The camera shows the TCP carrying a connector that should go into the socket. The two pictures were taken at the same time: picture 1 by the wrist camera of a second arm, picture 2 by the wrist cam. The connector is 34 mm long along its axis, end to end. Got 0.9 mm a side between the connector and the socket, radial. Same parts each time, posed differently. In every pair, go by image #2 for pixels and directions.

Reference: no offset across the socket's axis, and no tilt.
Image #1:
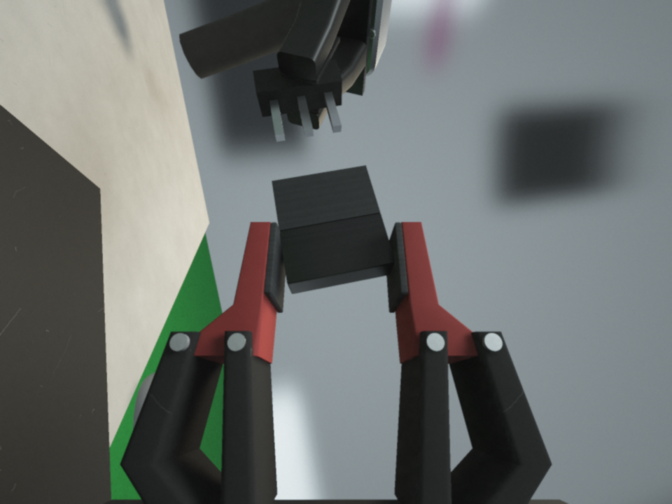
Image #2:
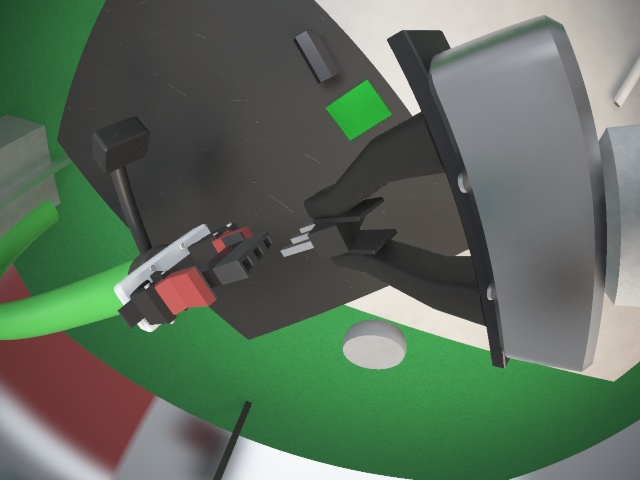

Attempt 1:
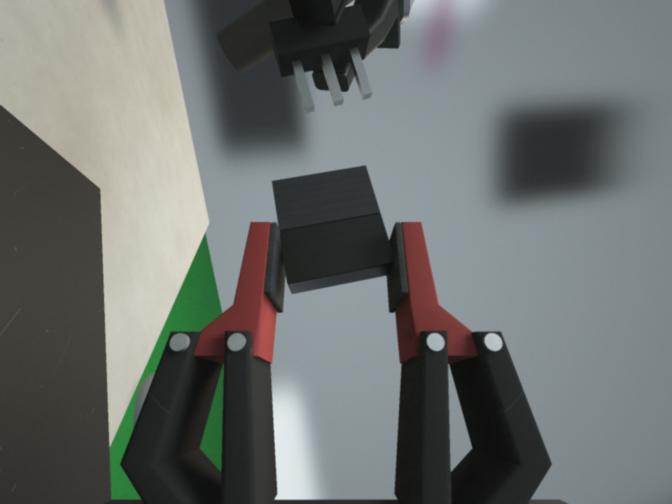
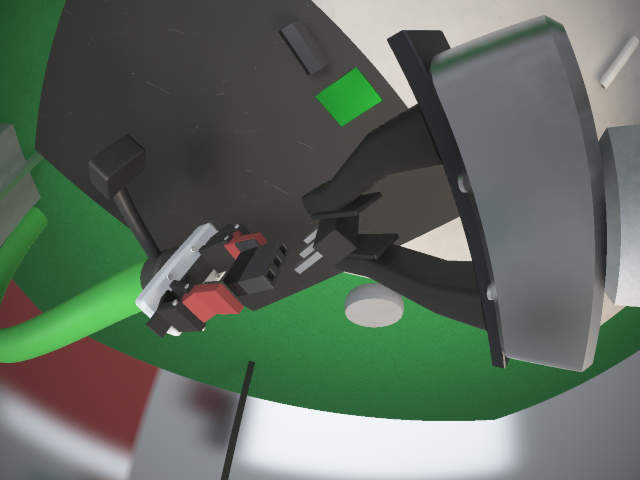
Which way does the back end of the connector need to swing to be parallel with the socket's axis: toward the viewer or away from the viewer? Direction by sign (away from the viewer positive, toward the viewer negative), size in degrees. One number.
6
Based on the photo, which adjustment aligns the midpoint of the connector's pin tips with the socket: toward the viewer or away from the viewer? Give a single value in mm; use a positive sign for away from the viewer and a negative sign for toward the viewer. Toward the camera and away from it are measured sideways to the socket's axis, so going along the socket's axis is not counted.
16.4
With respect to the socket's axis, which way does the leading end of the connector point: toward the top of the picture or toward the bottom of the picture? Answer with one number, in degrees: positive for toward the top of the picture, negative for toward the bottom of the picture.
-18

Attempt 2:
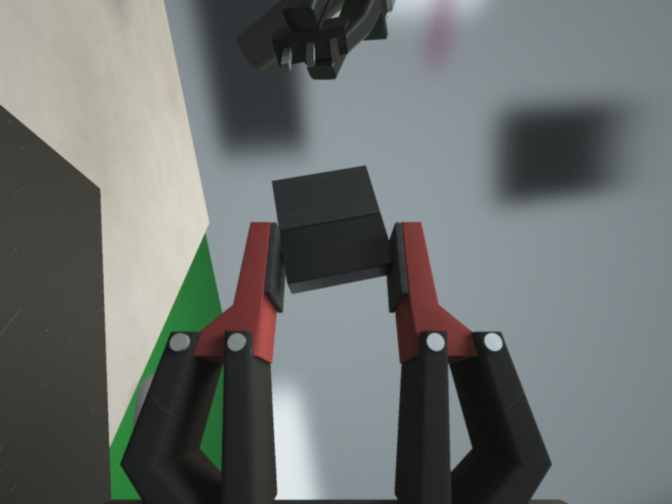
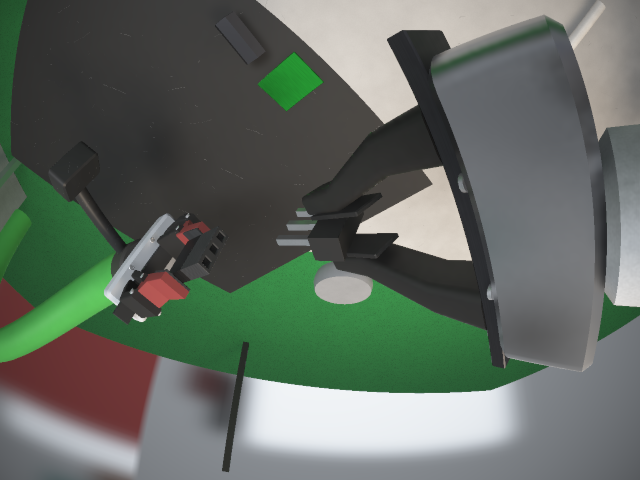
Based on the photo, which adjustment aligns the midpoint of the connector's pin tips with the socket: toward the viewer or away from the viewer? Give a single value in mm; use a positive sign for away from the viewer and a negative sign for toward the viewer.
7.3
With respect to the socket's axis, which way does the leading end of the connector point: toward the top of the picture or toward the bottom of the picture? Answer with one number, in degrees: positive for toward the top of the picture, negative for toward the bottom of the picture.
17

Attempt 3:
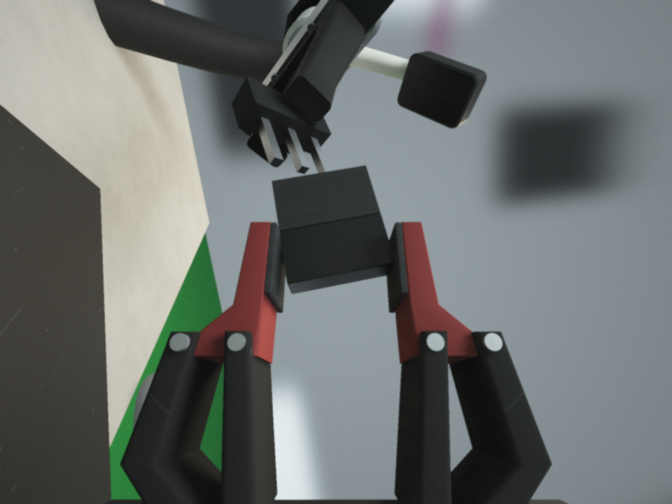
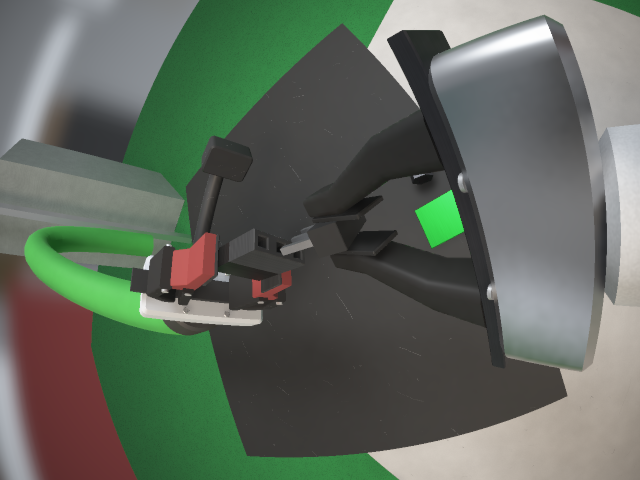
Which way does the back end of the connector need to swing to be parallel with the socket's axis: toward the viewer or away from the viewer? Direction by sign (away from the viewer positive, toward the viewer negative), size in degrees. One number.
-6
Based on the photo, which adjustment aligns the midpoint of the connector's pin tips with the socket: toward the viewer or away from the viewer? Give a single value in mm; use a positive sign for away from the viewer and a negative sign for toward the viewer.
-6.7
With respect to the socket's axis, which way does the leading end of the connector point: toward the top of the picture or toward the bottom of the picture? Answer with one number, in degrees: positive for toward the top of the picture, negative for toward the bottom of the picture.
4

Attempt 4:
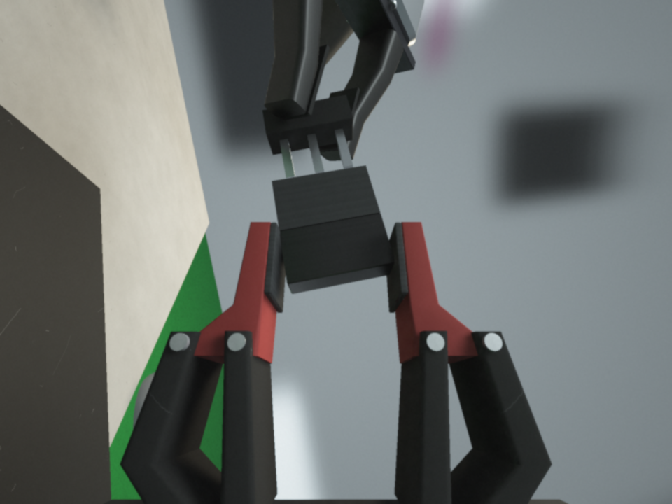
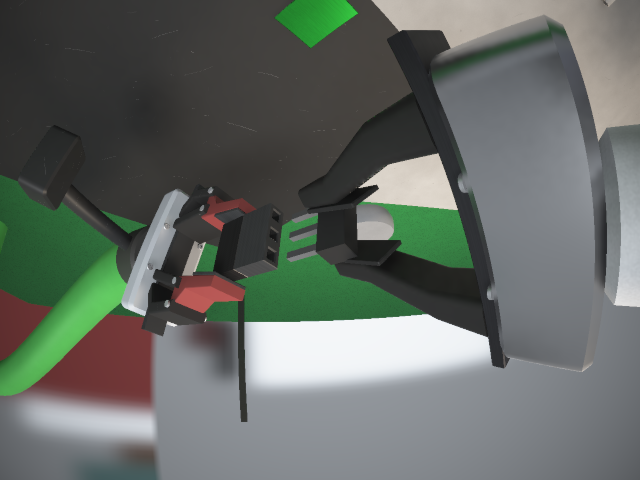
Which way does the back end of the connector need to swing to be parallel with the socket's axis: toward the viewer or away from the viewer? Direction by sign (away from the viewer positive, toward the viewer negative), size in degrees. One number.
0
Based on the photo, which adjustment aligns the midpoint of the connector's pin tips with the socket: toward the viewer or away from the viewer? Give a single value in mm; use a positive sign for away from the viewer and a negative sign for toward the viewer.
-3.1
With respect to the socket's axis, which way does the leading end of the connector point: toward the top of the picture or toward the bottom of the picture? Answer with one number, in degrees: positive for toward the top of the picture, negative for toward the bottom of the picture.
0
